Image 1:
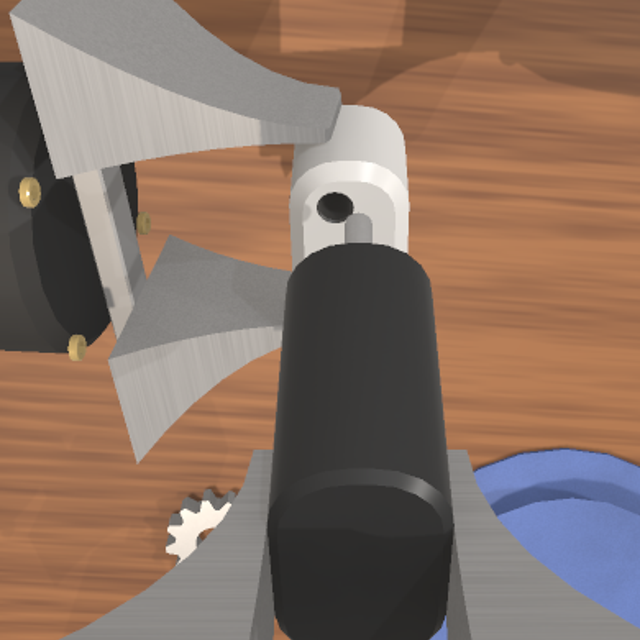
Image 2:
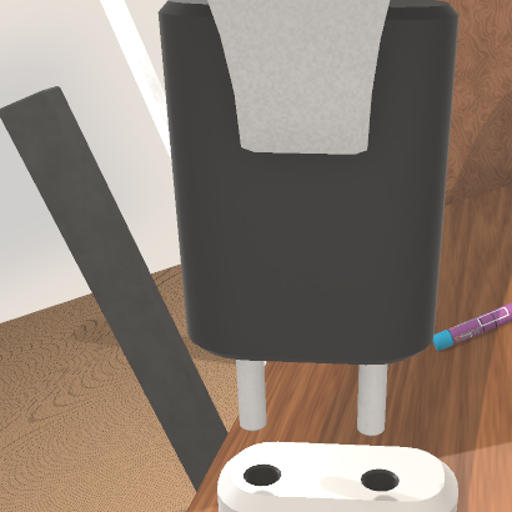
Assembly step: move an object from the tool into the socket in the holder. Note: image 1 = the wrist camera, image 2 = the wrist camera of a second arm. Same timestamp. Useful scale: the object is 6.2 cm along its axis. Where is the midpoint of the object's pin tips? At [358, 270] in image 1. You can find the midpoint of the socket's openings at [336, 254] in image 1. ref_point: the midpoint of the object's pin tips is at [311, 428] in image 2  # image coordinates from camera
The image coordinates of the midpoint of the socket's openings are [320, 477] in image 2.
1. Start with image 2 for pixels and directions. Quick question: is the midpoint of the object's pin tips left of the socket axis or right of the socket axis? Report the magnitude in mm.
left, 1 mm
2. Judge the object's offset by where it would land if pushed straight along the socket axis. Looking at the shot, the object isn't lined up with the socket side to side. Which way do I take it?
Right
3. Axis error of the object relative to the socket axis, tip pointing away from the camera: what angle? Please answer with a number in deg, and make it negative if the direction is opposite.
0
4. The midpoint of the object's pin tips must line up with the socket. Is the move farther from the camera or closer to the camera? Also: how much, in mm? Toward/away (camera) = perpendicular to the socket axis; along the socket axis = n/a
closer, 4 mm
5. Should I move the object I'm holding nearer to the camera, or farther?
I should move it nearer.
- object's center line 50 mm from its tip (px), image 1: [360, 505]
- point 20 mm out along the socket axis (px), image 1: [334, 329]
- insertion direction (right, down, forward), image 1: [0.00, -0.63, 0.78]
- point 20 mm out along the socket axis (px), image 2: [320, 367]
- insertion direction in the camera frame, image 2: [-0.01, 0.87, 0.50]
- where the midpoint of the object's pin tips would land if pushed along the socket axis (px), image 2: [312, 463]
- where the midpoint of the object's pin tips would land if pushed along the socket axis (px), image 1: [358, 245]
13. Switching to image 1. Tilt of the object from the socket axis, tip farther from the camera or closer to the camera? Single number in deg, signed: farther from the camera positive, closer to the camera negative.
0
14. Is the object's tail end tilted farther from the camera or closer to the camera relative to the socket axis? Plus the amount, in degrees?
0 degrees
